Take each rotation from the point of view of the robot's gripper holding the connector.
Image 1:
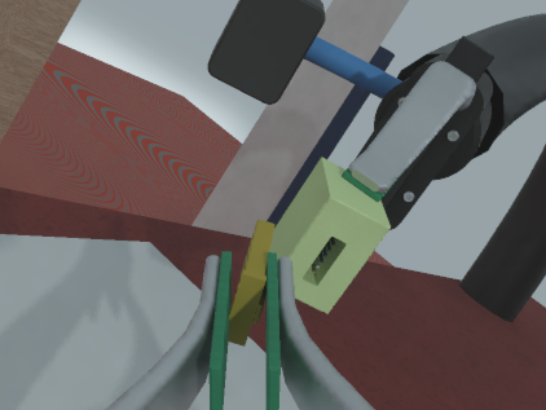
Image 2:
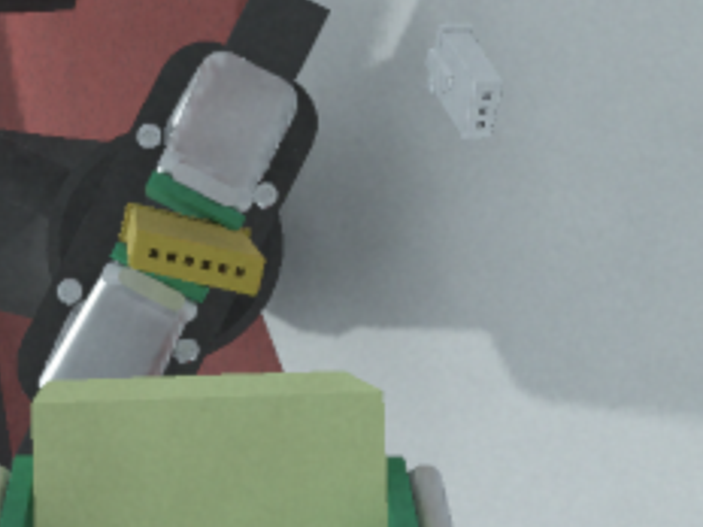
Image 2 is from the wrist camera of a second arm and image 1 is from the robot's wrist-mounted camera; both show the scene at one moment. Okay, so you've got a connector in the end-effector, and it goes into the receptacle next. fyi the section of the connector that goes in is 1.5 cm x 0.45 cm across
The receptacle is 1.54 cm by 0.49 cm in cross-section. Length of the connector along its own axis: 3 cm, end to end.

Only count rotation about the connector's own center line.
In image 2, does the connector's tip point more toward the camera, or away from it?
toward
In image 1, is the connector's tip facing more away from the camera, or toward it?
away
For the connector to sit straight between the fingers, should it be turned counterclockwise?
yes
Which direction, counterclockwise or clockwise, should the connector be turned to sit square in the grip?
counterclockwise
